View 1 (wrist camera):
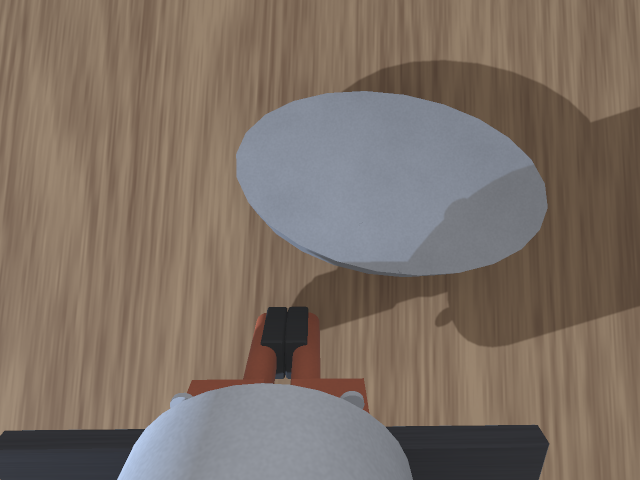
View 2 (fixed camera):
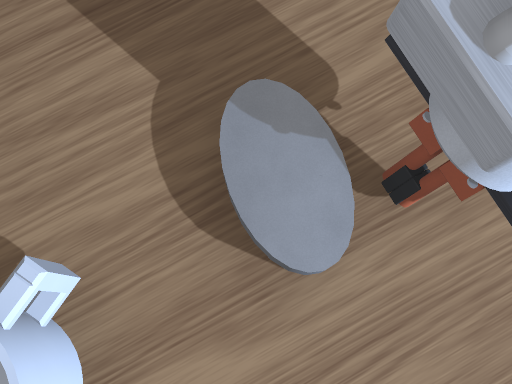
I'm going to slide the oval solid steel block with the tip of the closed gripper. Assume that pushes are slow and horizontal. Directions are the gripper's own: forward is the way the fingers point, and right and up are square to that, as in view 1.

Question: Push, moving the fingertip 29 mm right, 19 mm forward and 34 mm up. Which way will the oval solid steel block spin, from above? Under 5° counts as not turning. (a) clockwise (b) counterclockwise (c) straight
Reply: c

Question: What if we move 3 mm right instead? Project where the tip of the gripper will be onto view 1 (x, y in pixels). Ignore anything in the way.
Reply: (296, 323)

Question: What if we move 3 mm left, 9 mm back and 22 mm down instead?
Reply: (281, 390)
